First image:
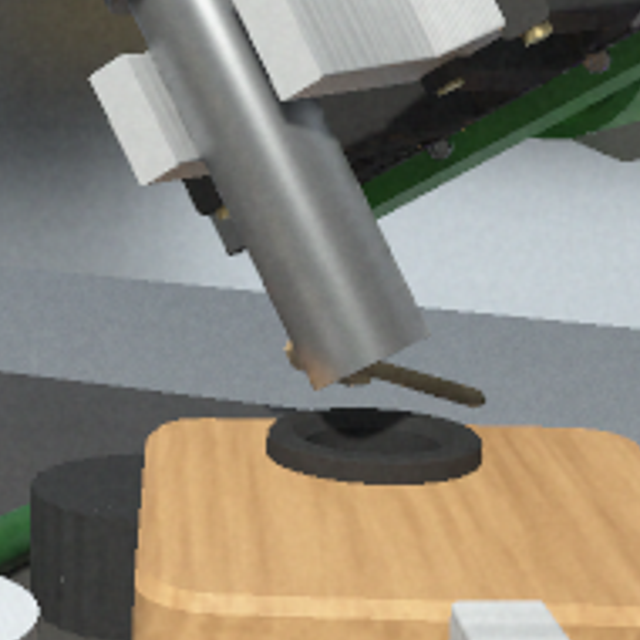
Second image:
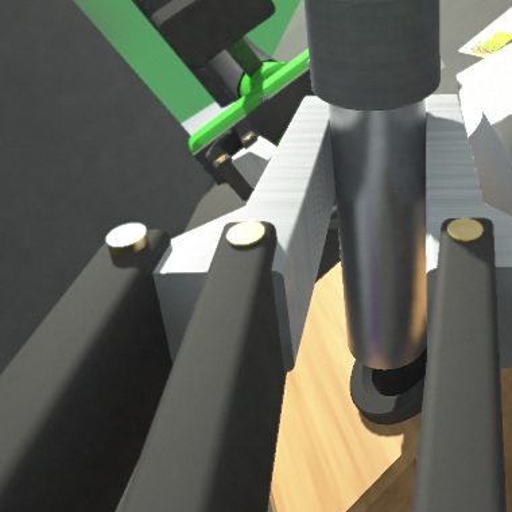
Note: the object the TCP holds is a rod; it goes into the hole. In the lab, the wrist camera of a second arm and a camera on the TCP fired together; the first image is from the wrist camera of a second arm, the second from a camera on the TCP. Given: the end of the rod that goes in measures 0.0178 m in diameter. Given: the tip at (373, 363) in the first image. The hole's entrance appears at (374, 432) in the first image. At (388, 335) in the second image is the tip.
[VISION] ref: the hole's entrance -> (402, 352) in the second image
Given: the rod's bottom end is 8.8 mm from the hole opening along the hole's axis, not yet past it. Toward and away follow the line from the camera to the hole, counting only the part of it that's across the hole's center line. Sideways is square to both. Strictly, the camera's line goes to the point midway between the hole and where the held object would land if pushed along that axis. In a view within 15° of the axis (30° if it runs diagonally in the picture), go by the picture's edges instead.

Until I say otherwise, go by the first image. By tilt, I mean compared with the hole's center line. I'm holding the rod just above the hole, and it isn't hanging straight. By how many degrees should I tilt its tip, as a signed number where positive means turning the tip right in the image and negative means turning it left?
-29°
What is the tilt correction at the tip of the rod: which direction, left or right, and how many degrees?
Left, 29°
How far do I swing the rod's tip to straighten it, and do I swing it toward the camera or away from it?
12°, away from the camera
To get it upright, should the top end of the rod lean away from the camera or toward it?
toward
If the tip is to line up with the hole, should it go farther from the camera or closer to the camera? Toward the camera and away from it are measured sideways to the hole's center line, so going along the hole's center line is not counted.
closer
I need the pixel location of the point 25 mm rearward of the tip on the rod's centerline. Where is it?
(294, 201)
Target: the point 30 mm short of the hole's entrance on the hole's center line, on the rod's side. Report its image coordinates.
(387, 214)
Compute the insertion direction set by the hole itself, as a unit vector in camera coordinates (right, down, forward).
[-0.02, 0.96, 0.29]
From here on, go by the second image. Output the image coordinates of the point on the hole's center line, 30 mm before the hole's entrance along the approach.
(325, 262)
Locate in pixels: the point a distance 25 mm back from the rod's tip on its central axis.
(383, 241)
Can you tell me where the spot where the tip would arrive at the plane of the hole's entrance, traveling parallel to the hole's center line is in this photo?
(409, 361)
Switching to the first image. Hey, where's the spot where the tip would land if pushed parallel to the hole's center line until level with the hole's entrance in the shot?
(369, 425)
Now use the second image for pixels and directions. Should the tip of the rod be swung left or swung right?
It should be swung right.
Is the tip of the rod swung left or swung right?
It's swung left.
